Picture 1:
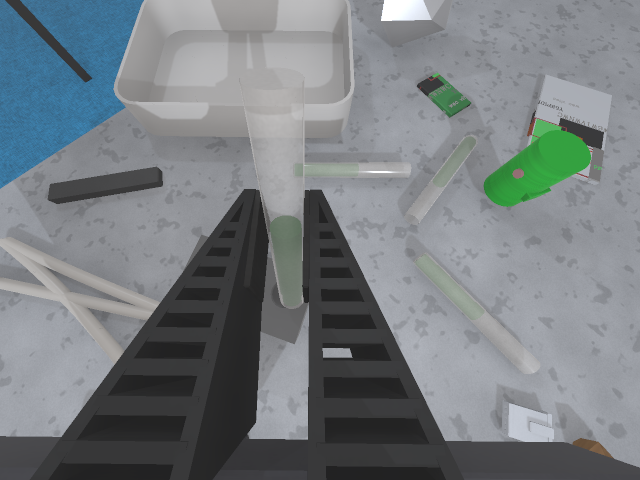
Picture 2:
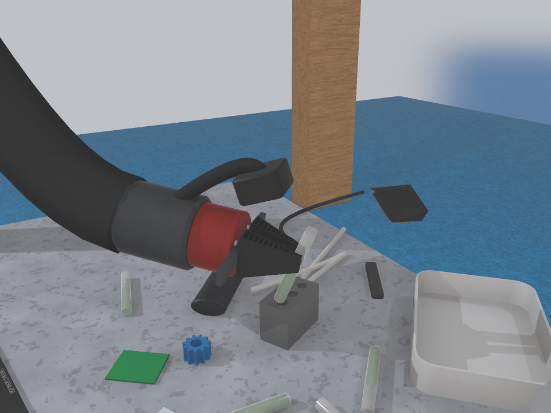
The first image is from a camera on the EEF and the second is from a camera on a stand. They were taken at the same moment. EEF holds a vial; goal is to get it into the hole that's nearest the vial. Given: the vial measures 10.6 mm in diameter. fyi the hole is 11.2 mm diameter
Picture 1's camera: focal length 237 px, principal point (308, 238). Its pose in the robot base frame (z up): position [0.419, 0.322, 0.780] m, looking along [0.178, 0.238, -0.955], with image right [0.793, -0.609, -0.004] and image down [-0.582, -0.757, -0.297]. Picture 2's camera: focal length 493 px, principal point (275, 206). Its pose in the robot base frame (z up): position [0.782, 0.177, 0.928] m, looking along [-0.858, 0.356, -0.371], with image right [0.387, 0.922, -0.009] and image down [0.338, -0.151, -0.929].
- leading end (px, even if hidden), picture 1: (292, 298)
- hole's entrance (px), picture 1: (284, 293)
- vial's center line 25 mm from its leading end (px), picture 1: (289, 266)
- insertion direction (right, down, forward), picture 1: [0.00, 0.30, 0.95]
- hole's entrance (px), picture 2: (282, 302)
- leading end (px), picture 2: (278, 299)
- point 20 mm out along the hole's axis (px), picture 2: (282, 283)
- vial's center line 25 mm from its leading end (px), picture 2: (288, 279)
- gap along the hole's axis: 5 mm
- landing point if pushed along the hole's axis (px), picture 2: (278, 303)
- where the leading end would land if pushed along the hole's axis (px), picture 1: (293, 298)
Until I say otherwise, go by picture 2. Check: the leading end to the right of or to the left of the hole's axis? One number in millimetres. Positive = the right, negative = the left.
-3
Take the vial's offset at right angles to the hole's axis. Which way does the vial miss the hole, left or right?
left
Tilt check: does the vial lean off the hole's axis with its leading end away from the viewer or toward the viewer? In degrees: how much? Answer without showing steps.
7° away
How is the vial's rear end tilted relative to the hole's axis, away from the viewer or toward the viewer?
toward
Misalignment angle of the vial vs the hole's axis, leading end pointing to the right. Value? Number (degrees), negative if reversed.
-21
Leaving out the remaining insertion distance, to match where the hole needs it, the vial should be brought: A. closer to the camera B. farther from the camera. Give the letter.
B
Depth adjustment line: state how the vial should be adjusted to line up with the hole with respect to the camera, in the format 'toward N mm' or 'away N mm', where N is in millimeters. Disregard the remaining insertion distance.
away 3 mm
